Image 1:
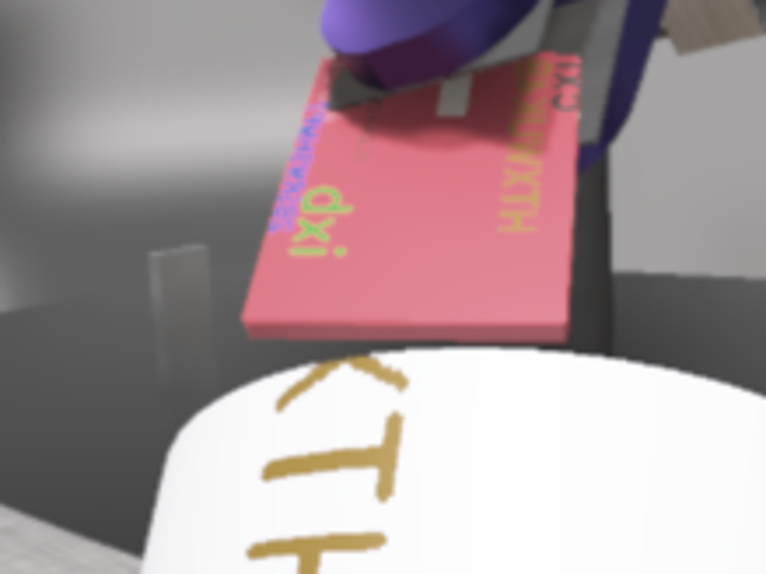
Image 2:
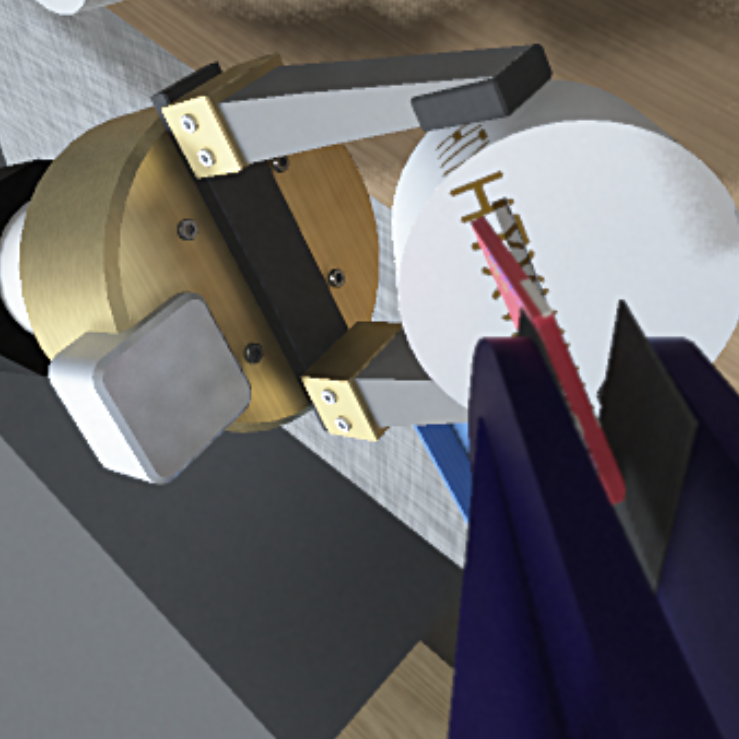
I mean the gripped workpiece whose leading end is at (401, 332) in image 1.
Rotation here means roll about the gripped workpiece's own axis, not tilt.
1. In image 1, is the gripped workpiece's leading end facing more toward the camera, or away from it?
Toward
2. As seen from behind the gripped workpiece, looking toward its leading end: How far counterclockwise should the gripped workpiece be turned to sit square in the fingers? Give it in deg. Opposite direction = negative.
-25
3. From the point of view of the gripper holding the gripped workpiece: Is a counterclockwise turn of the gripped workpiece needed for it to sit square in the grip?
No
